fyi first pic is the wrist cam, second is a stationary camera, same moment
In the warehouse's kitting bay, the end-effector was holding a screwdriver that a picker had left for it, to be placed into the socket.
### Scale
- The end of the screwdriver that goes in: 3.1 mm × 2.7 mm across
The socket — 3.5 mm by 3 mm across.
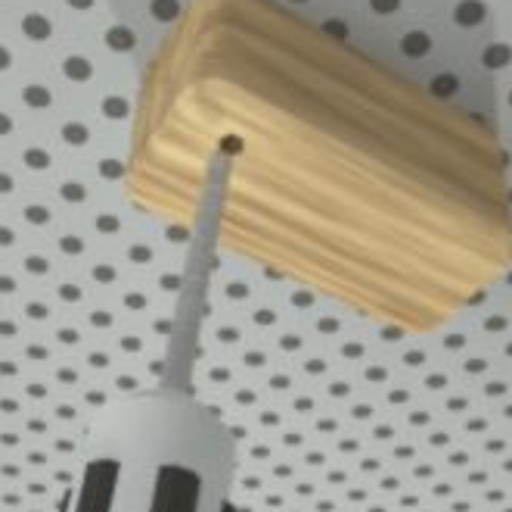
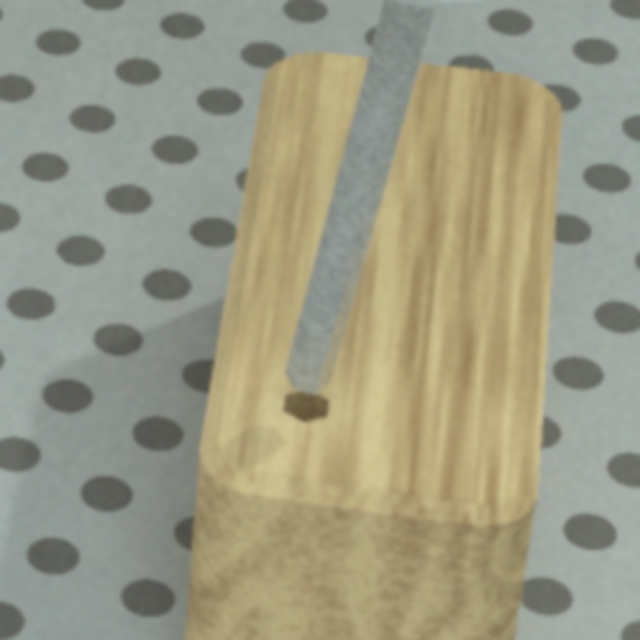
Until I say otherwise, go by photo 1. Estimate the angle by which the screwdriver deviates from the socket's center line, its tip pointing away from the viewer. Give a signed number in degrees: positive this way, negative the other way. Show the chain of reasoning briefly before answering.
If it were straight, the screwdriver would be seen about 39° from end-on
It's seen about 44° from end-on
Its rear end leans 44 - 39 = 5° away from the viewer, so its tip points toward the viewer
Final answer: -5

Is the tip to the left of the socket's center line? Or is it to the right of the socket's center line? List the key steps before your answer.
Tip at (220, 158), socket at (231, 144)
Gap along the axis ≈ 3.6 mm
Pushed straight in, it lands at (221, 138)
Its miss has a component of 10.4 px to the left
Scale that way ≈ 8.24 px/mm
Offset = 10.4 / 8.24 = 1.3 mm
Final answer: Left

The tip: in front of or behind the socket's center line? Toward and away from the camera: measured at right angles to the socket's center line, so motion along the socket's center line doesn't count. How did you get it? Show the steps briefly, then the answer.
Photo 1: tip at (220, 158), socket at (231, 144)
Photo 2: tip at (306, 380), socket at (306, 405)
Let g be the gap along the axis, d the offset away from photo 1's camera, and s the offset to the right in photo 1
s ≈ -1.3 mm
In photo 1 it looks 1.6 mm out along the axis: 0.62 g + 0.79 d + 0.01 s = 1.6
In photo 2 it looks -0.1 mm across the axis (right is positive): 0.9 d - 0.44 s = -0.1
Solving: g = 3.6 mm, d = -0.7 mm
Final answer: In front

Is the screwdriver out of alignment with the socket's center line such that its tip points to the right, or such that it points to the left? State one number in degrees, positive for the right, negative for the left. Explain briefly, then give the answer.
Tip at (220, 158)
30 mm back along its center line: (178, 362)
If it were straight, that would be at (205, 349)
The difference has a component of 26.4 px to the left
At about 9.82 px/mm, that's 26.4 / 9.82 = 2.7 mm
Its rear end leans asin(2.7 / 30) = 5° that way, so its tip points to the right
Final answer: +5
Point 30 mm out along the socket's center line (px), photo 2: (342, 55)
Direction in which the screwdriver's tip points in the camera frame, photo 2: [-0.07, 0.75, 0.66]
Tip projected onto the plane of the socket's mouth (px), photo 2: (302, 419)

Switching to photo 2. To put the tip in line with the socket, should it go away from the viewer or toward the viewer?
Away
